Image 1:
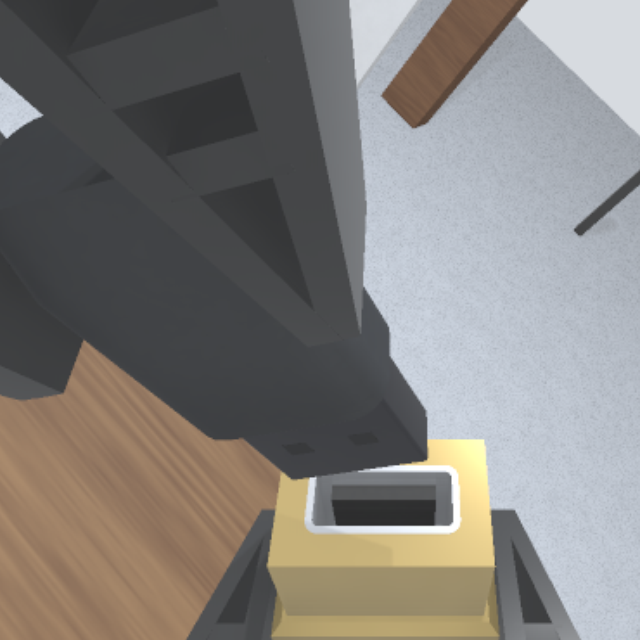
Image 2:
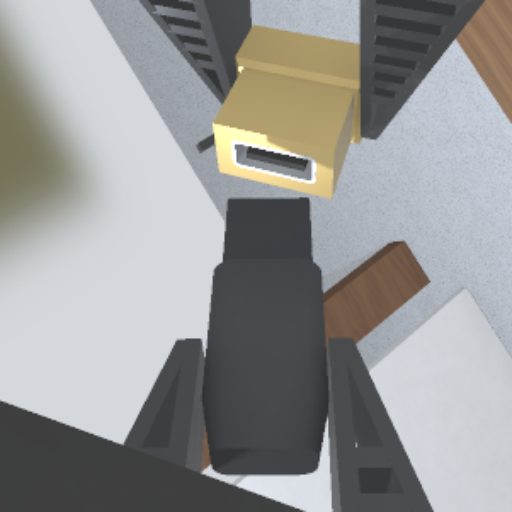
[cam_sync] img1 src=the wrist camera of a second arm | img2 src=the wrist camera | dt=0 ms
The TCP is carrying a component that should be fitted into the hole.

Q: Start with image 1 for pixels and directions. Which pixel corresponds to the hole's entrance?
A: (383, 498)

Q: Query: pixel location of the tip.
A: (359, 445)

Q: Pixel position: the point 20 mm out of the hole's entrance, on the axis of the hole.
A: (374, 371)

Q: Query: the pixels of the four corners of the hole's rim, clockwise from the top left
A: (316, 471), (451, 471), (453, 526), (311, 526)

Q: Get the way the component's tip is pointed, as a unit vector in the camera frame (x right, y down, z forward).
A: [0.31, 0.63, 0.71]

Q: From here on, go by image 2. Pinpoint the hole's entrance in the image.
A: (273, 161)

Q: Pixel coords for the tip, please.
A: (269, 207)

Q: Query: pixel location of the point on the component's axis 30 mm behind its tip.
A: (265, 414)

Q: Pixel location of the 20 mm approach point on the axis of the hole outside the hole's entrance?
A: (226, 271)

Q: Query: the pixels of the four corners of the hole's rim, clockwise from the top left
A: (234, 142), (312, 160), (311, 181), (236, 163)

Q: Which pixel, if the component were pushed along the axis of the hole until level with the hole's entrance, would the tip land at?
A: (284, 168)

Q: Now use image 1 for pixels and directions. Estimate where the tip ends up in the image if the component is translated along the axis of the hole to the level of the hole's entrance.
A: (364, 486)

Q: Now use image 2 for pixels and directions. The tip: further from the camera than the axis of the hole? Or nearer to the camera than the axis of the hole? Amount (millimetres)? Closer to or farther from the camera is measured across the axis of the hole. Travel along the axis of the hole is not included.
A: Further, 0.6 mm

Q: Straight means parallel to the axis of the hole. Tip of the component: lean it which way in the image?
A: Right

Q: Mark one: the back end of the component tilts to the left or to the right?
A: right

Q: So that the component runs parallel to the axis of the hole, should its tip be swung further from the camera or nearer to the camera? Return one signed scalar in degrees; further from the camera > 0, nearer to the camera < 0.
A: -9

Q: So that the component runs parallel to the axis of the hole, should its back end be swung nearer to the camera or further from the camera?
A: Further

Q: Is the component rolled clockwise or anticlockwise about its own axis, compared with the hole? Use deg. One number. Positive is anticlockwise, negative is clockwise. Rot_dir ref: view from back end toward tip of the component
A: 0

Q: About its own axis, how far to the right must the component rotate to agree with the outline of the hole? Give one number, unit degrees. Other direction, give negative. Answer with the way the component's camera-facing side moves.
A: 0
